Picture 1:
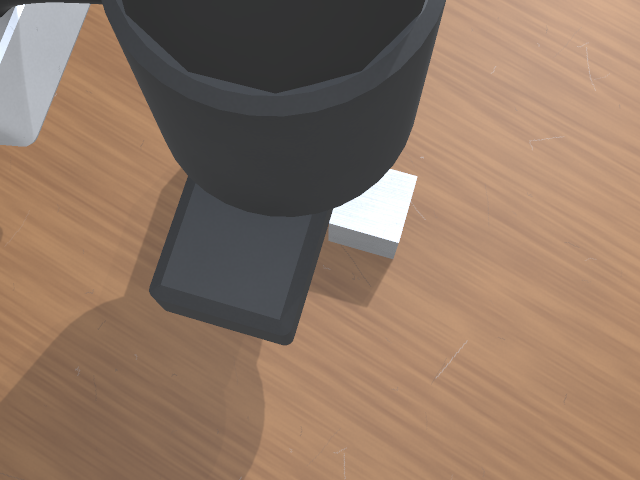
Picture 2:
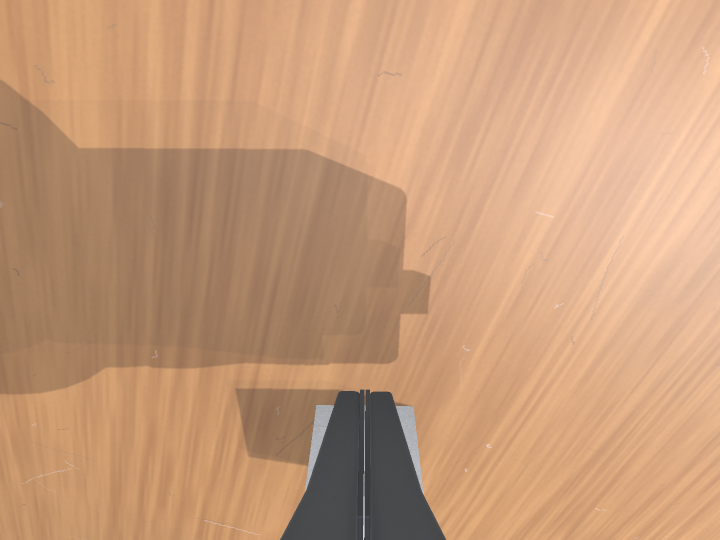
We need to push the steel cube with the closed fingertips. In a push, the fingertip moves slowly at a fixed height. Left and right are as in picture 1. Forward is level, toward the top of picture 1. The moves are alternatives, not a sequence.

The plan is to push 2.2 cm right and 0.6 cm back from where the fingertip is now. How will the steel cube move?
It slides along with almost no turn.

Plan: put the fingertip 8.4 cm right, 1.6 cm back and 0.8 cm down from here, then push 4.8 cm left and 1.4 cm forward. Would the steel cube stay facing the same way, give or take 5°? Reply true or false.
false

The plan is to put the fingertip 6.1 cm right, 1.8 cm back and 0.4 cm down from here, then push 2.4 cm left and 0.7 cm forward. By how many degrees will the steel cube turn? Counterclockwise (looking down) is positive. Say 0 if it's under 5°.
0

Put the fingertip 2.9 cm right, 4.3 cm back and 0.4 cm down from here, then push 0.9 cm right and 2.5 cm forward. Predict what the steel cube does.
It slides, and turns counterclockwise by about 20° (seen from above).

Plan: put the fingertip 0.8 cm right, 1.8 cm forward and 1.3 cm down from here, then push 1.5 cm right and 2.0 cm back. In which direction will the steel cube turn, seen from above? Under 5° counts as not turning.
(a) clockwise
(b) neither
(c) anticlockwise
a

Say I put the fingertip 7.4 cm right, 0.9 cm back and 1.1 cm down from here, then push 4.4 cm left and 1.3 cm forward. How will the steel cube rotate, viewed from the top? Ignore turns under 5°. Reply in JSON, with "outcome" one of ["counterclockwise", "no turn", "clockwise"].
{"outcome": "counterclockwise"}
